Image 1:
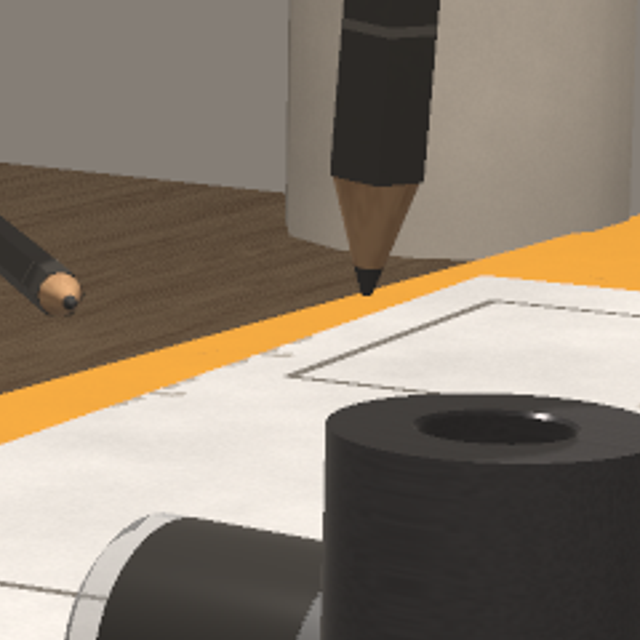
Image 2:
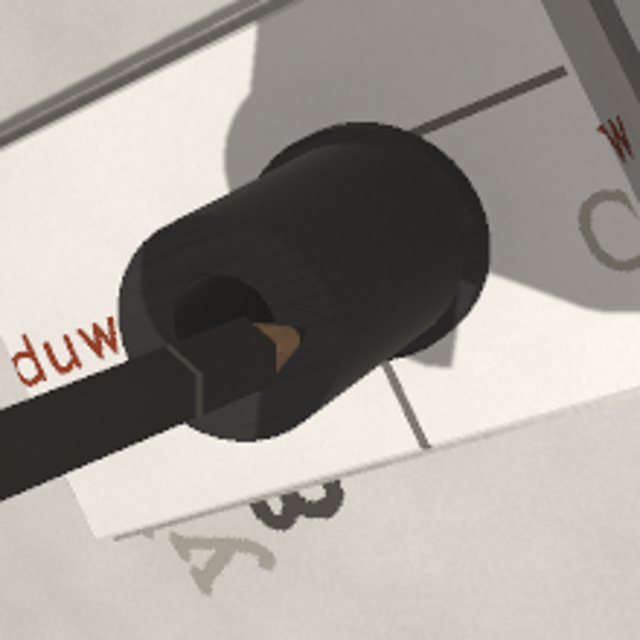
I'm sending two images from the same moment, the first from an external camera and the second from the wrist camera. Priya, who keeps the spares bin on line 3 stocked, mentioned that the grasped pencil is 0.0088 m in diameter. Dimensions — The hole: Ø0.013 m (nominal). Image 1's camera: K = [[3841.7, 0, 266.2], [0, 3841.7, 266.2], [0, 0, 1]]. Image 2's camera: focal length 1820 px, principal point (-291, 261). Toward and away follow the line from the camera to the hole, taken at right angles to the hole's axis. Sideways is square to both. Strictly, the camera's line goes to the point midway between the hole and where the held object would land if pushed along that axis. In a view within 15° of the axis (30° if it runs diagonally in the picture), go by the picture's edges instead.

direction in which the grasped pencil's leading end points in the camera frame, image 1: [-0.07, 0.95, 0.31]
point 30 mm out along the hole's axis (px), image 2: (91, 412)
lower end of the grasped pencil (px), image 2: (303, 332)

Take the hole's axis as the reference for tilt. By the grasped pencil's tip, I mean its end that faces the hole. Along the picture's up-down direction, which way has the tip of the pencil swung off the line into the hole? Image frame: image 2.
Downward
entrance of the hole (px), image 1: (497, 426)
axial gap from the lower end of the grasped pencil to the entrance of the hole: 8.8 mm
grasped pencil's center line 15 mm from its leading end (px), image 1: (381, 120)

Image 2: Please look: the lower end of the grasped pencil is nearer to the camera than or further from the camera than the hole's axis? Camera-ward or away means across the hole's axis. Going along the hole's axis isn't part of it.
nearer

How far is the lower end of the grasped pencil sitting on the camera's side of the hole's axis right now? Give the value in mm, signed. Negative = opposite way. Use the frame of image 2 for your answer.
+13.4
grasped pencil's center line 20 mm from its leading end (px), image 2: (188, 378)

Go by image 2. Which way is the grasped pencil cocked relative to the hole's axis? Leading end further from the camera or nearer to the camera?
nearer

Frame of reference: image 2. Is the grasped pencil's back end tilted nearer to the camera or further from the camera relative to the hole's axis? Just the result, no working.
further
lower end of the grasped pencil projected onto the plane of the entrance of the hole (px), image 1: (363, 399)
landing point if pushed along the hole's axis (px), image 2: (337, 309)
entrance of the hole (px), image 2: (223, 329)
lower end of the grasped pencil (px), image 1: (366, 294)
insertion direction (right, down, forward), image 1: [-0.02, 0.99, 0.16]
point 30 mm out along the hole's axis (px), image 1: (509, 55)
